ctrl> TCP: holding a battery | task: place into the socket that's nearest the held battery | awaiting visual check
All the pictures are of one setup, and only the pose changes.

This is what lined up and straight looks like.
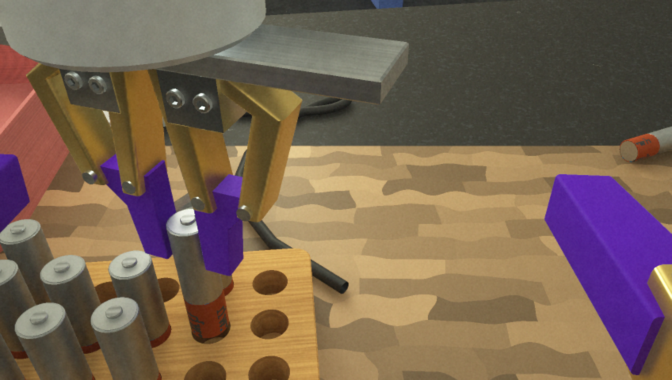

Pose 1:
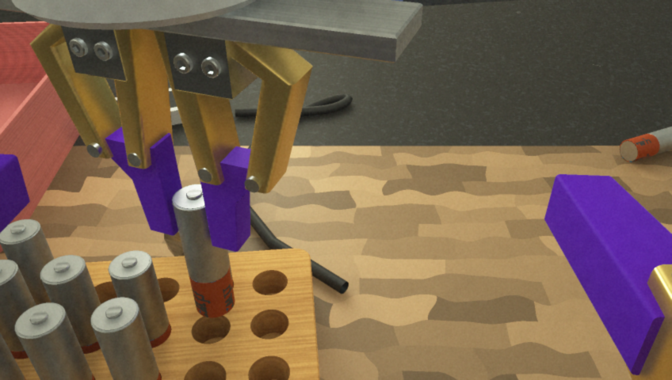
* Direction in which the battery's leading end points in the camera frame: [0.01, 0.81, 0.58]

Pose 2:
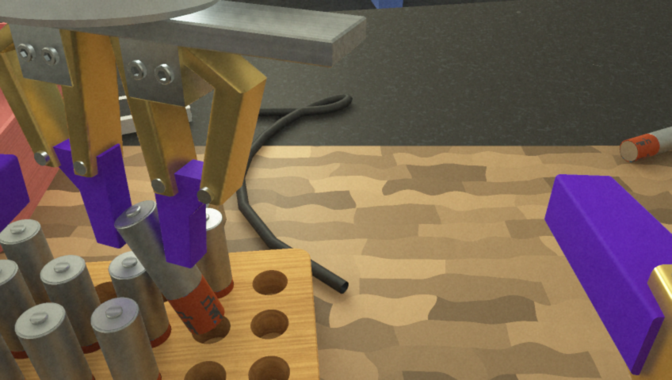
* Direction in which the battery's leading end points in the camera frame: [0.34, 0.80, 0.50]
